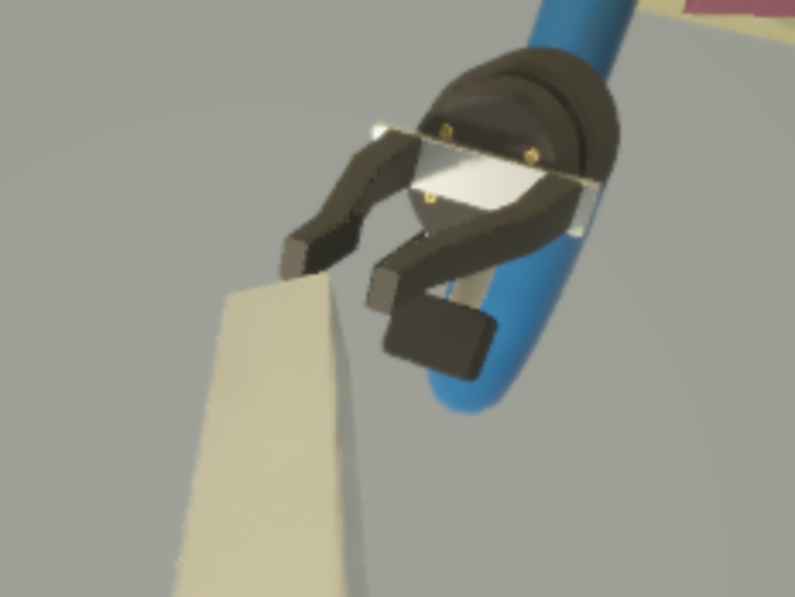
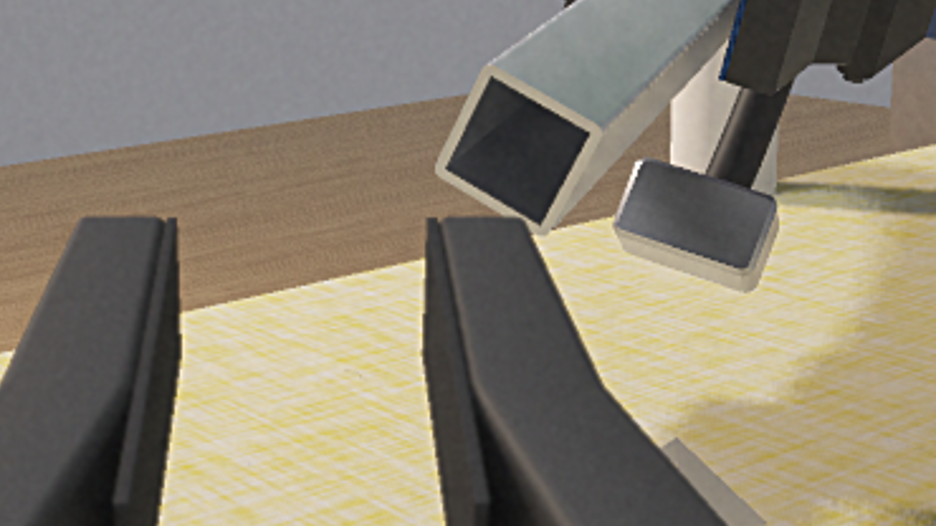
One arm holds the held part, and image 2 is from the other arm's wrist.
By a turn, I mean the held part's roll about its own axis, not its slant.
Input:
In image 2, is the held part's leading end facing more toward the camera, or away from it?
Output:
Toward
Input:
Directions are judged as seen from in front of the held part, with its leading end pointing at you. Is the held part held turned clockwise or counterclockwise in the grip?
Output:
Clockwise
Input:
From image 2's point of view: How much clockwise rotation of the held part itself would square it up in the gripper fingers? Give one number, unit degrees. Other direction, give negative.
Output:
-13.7
